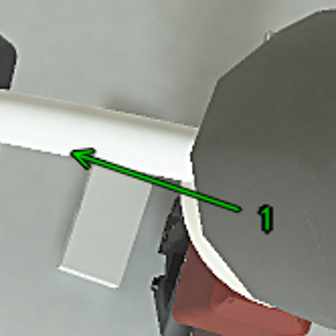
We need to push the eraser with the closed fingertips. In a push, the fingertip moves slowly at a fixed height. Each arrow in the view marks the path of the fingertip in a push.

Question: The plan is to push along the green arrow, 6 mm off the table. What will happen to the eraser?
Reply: It slides, and turns counterclockwise by about 60° (seen from above).
